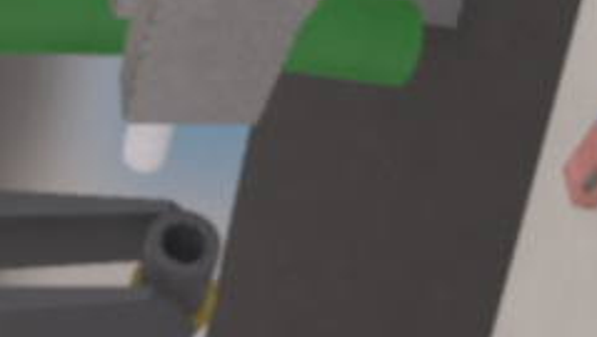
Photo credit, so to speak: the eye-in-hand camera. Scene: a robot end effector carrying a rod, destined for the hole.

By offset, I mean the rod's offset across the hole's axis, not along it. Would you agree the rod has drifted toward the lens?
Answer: No
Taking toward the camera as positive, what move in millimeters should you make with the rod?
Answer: 7.2 mm
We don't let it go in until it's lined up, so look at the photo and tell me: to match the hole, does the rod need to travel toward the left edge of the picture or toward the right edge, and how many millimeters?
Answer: Toward the right edge, 9.6 mm
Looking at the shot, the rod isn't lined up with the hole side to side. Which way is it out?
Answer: Left
